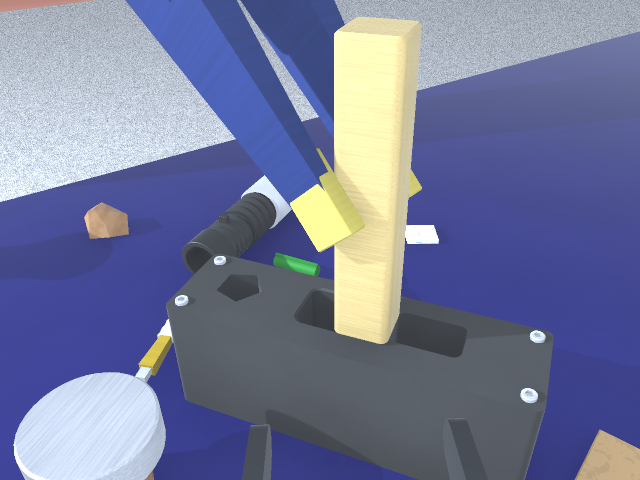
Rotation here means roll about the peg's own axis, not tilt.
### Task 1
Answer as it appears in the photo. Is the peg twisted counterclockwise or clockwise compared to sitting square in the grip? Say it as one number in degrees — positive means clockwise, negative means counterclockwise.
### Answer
-19.9
